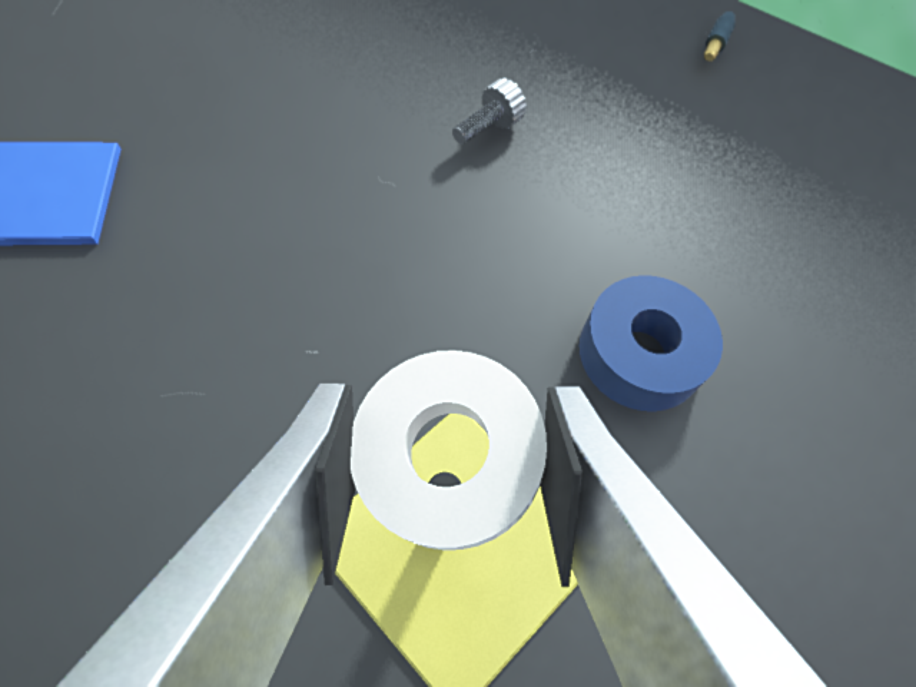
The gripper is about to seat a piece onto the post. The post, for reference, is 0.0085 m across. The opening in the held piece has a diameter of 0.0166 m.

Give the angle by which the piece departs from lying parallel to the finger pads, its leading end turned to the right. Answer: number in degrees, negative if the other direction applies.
6

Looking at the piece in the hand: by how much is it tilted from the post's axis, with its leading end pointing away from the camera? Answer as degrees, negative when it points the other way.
8

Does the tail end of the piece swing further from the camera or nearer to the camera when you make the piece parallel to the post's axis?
Further

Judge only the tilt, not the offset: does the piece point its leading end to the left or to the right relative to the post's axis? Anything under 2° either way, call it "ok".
Right

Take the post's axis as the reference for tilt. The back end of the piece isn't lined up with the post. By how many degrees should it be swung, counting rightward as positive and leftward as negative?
+8°

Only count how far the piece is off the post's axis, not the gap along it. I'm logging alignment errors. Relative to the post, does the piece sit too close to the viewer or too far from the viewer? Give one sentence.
It sits too far from the viewer.

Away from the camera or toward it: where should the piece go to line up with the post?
Toward it
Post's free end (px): [444, 488]
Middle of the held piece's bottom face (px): [451, 452]
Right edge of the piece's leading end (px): [544, 467]
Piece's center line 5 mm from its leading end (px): [448, 447]
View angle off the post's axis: 15°
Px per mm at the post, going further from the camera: 4.2
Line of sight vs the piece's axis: 13°
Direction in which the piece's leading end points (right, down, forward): [0.09, 0.36, 0.93]

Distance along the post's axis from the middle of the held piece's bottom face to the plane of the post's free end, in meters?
Unclear from nearly end-on: about 0.009 to 0.025 m. A side view would settle it.
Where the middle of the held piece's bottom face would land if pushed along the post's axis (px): [446, 481]
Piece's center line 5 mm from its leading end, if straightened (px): [452, 444]
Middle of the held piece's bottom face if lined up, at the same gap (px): [450, 461]
